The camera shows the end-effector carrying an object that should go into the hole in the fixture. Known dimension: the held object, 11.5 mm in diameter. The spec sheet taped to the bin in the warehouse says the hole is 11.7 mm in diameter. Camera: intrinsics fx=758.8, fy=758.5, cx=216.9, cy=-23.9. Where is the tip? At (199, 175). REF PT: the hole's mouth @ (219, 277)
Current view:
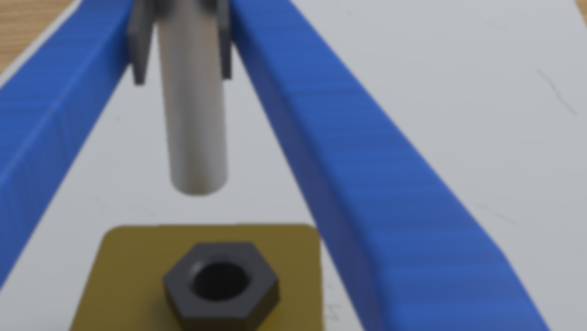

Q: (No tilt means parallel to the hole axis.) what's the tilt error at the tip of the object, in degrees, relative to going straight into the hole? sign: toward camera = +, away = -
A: -6°
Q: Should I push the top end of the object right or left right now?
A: Left
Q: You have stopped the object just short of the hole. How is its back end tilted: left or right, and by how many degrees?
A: Right, 3°
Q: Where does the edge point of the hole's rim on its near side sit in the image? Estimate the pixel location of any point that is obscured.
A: (222, 297)
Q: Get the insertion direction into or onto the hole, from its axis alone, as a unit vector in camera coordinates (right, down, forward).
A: [0.10, 0.93, 0.36]
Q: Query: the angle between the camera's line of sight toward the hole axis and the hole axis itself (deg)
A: 48 deg
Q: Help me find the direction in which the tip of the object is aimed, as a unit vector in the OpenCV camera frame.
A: [0.04, 0.89, 0.46]
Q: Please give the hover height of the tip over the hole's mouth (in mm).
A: 26 mm
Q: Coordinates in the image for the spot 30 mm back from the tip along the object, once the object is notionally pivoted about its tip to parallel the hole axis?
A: (181, 38)
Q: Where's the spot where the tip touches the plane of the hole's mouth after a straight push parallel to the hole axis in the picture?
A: (213, 280)
